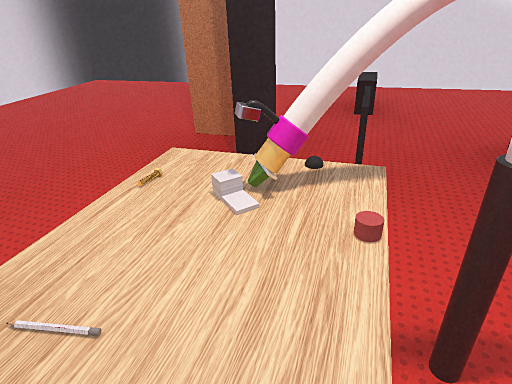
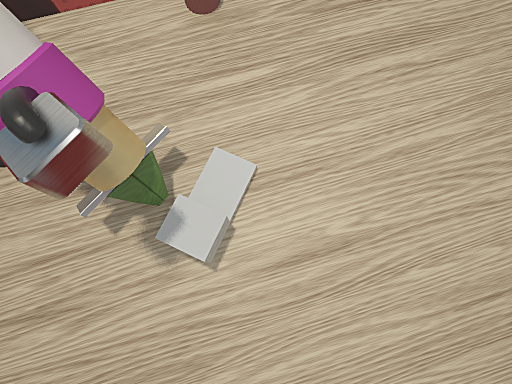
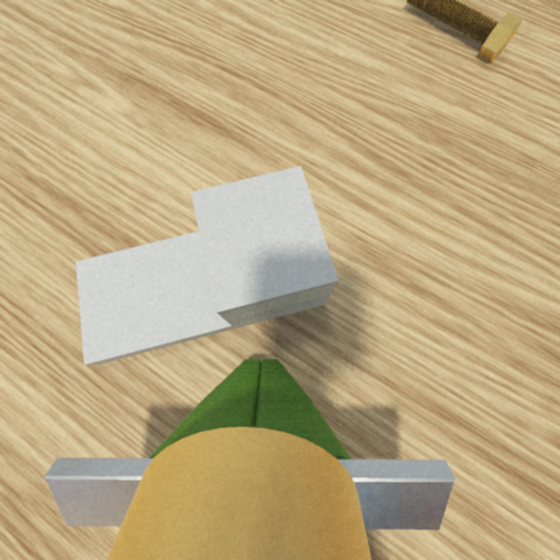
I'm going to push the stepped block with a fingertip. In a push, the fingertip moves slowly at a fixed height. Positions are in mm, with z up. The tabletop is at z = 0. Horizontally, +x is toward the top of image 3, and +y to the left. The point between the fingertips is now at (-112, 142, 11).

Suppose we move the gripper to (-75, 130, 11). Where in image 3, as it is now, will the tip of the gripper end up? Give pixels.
(291, 286)

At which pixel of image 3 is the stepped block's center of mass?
(235, 265)

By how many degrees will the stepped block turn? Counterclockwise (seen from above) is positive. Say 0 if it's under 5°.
18

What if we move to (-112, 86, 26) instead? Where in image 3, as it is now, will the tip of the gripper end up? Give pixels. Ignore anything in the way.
(416, 375)

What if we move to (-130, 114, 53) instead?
(357, 446)

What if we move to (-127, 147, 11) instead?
(248, 415)

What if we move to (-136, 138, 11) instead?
(270, 439)
